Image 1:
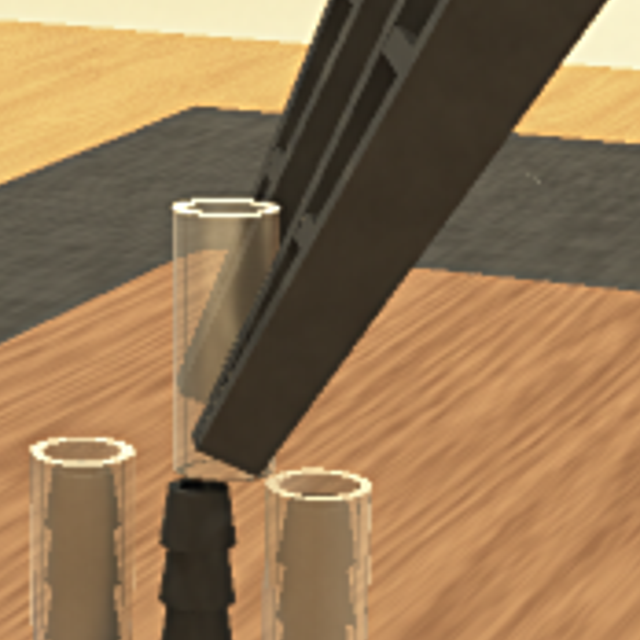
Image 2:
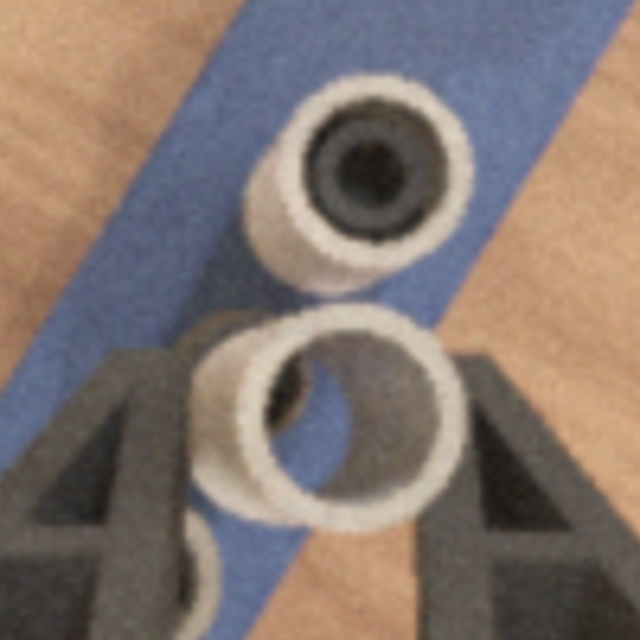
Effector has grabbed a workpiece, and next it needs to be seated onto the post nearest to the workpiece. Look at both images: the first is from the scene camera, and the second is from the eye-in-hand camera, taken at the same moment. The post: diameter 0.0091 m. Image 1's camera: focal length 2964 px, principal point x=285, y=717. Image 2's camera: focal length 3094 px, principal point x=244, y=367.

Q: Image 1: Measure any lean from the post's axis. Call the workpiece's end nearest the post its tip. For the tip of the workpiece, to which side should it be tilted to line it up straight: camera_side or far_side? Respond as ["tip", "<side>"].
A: ["tip", "far_side"]
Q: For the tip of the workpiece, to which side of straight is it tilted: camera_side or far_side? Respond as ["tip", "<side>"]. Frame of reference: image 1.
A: ["tip", "camera_side"]
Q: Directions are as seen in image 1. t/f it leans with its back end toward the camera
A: false
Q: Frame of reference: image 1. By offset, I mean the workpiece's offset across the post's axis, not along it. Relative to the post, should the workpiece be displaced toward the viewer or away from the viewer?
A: Toward the viewer
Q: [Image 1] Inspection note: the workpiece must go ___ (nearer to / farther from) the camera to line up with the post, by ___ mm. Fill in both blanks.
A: Nearer to, 2.0 mm
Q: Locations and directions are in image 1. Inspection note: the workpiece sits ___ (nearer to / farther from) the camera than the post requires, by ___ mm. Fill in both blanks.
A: Farther from, 2.0 mm
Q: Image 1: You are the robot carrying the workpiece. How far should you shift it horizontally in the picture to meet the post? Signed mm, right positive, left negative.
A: -3.0 mm
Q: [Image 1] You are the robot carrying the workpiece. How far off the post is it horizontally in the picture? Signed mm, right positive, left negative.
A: +3.0 mm
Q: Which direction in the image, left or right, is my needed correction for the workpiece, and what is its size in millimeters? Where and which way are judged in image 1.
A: Left, 3.0 mm
